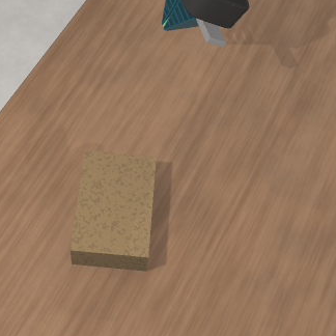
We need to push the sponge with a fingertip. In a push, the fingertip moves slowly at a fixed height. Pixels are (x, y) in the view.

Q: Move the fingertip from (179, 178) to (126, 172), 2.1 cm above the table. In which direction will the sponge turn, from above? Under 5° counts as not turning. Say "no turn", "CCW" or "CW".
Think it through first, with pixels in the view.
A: In the view, it goes mostly left.
The center of mass is at (114, 209).
The push's line passes above the center of mass.
Pushing left, above the center of mass, turns it counterclockwise.
Answer: CCW
